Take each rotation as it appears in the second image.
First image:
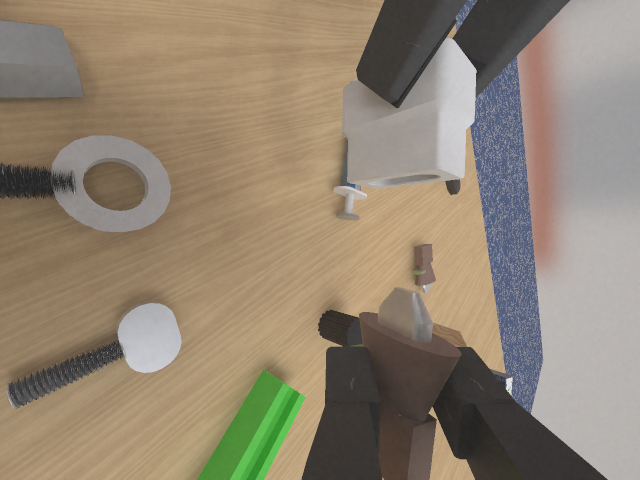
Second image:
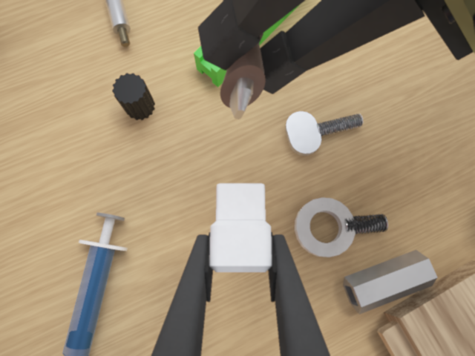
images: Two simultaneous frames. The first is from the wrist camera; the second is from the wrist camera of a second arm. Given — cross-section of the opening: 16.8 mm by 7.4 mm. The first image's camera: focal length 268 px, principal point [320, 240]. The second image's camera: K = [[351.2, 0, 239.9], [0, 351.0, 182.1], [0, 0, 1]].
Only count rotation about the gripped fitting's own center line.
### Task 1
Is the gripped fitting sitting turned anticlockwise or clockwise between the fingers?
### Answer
anticlockwise
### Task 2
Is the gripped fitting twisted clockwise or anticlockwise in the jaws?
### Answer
anticlockwise
